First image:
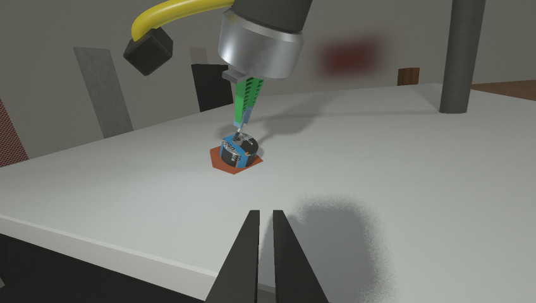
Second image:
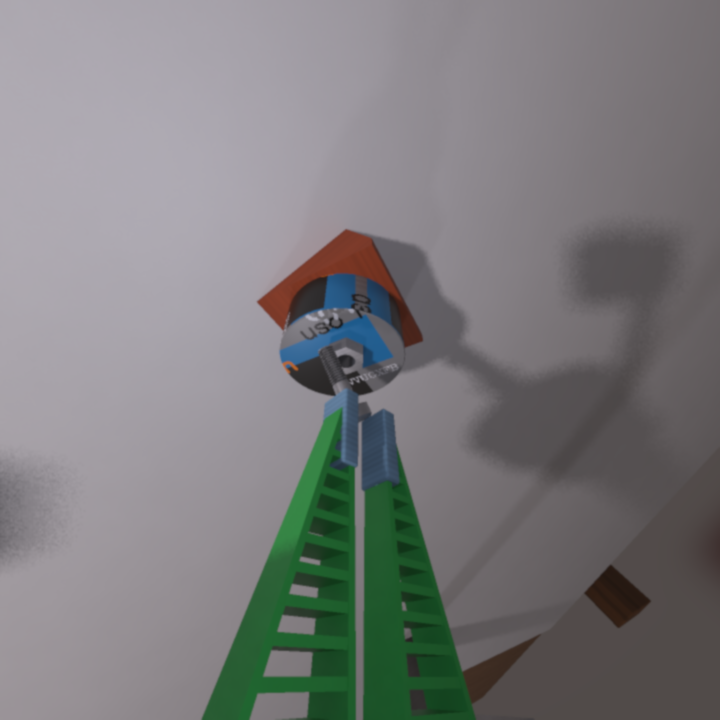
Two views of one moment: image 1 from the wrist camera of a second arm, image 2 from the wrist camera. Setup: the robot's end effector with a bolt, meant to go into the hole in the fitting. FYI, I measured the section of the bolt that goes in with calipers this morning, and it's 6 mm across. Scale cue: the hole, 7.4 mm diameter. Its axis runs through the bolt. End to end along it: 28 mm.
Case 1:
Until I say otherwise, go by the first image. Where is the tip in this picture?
(233, 141)
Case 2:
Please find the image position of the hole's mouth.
(238, 139)
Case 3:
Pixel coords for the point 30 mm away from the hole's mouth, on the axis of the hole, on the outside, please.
(242, 120)
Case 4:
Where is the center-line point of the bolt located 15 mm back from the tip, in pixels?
(238, 131)
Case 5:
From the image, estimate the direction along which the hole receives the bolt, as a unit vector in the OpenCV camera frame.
[-0.28, 0.74, 0.61]
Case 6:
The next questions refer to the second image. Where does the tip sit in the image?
(325, 349)
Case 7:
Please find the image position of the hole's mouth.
(345, 361)
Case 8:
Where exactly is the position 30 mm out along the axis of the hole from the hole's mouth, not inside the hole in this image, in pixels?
(342, 429)
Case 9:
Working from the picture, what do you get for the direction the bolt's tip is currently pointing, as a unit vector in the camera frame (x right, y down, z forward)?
[-0.41, -0.87, 0.28]
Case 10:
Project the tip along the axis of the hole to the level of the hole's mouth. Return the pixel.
(325, 345)
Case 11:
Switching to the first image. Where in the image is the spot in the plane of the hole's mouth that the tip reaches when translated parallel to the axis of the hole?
(233, 142)
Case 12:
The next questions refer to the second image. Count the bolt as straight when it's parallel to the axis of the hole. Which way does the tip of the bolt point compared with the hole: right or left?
Left
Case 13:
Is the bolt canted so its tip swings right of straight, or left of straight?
Left
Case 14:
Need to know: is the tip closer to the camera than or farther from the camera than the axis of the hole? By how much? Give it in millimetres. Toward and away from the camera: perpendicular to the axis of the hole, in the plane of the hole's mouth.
7.5 mm closer
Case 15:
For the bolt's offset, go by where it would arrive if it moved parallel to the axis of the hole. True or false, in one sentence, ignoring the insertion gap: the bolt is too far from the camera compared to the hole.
False, it is not too far from the camera.
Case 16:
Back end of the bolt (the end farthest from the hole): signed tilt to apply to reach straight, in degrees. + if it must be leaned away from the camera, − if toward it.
-24°
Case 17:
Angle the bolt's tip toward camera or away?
away
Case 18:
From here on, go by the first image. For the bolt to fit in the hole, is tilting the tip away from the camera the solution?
Yes
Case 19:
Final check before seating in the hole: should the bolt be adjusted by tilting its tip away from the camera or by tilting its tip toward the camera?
It should be adjusted by tilting its tip 32° away from the camera.
